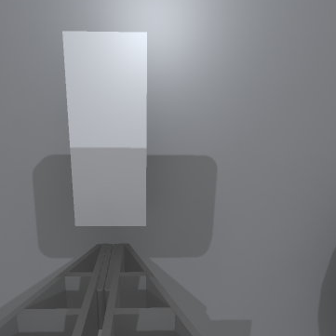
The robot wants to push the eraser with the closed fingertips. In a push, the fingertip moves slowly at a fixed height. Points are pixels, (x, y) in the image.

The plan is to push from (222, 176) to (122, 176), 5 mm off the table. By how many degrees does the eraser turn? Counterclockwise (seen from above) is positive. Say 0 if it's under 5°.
-26
